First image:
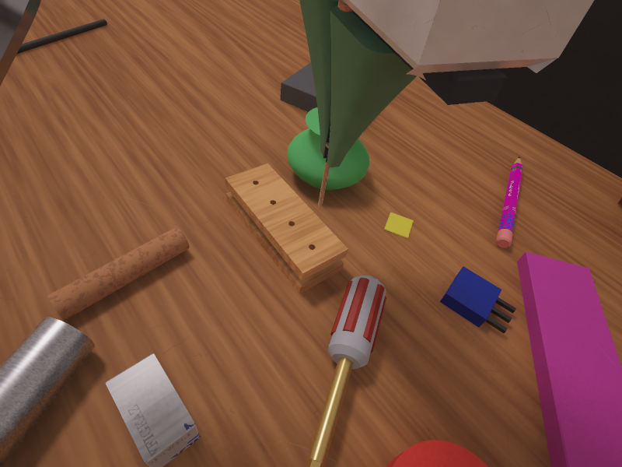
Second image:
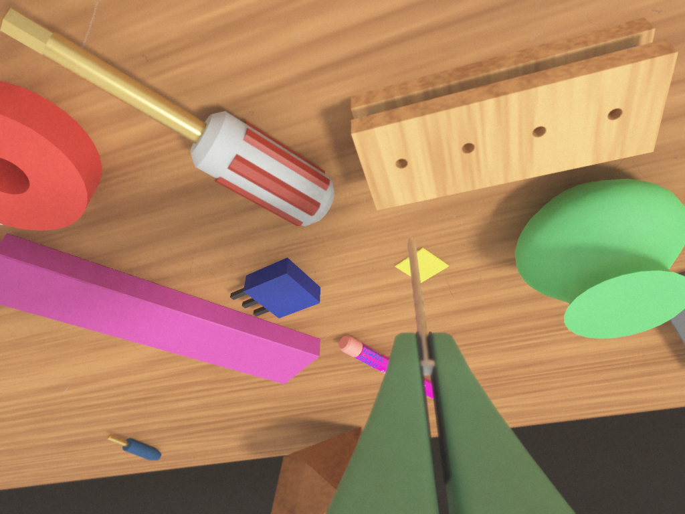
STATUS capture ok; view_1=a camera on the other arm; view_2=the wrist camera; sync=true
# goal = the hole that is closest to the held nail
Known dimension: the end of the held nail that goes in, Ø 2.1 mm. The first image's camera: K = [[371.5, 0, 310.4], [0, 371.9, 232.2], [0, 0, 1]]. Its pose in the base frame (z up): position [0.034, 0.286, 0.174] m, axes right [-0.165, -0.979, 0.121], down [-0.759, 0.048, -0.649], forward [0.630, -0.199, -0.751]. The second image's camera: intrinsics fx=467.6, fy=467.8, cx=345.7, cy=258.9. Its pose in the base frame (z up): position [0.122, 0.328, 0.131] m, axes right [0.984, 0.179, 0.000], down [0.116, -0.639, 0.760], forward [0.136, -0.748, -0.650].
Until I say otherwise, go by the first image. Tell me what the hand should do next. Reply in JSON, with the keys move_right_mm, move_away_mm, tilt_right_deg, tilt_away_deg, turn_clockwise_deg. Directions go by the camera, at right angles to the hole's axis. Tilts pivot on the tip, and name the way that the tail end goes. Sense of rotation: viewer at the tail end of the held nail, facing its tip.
{"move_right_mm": 0.1, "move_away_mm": 0.0, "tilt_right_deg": 0, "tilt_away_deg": 0, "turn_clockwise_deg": 0}
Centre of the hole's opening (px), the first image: [312, 246]
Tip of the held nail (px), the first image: [319, 209]
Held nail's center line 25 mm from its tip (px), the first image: [327, 168]
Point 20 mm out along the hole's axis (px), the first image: [317, 221]
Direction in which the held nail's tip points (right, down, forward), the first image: [-0.12, 0.65, 0.75]
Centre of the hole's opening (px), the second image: [401, 164]
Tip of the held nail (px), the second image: [410, 235]
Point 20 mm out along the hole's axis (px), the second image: [407, 210]
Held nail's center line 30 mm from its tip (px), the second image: [422, 337]
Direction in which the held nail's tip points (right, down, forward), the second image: [0.00, -0.76, 0.65]
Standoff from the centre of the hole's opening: 2.91 cm
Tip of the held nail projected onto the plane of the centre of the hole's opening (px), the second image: [401, 163]
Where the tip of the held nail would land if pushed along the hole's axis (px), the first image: [311, 246]
